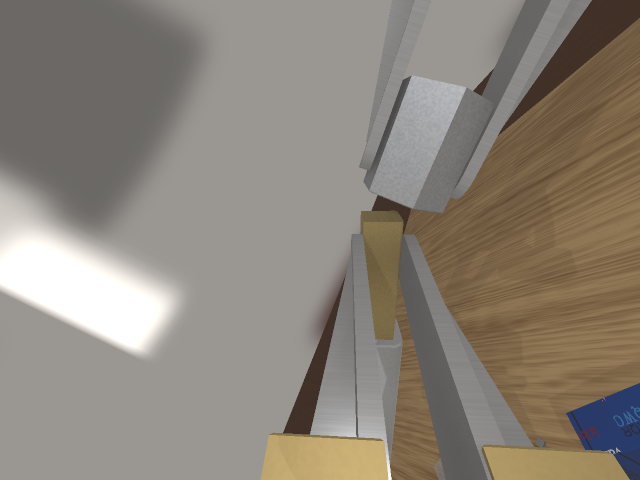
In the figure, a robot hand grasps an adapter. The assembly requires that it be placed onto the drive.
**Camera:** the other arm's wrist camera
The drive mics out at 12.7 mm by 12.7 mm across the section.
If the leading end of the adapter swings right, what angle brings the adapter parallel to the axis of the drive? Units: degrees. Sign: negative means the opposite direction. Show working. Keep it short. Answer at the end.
Leading end at (400, 197)
30 mm back along its center line: (440, 101)
If it were straight, that would be at (408, 96)
The difference has a component of 33.1 px right
At about 3.59 px/mm, that's 33.1 / 3.59 = 9.2 mm
Its back end leans asin(9.2 / 30) = 18° that way, so its leading end points left
Answer: 18
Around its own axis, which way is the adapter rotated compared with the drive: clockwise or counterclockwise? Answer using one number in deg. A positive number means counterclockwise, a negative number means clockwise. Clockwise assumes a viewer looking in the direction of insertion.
4
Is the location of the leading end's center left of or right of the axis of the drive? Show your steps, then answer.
Leading end at (400, 197), drive at (381, 216)
Gap along the axis ≈ 5.7 mm
Pushed straight on, it lands at (399, 213)
Its miss has a component of 17.8 px right
Scale that way ≈ 3.05 px/mm
Offset = 17.8 / 3.05 = 5.8 mm
Answer: Right
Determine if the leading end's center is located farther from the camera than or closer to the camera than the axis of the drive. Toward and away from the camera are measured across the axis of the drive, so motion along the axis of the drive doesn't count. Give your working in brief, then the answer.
Leading end at (400, 197), drive at (381, 216)
Gap along the axis ≈ 5.7 mm
Pushed straight on, it lands at (399, 213)
Its miss has a component of 3.3 px farther from the camera
Scale that way ≈ 0.84 px/mm
Offset = 3.3 / 0.84 = 3.9 mm
Answer: Farther
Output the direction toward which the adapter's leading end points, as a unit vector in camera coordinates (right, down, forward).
[-0.28, 0.88, 0.38]
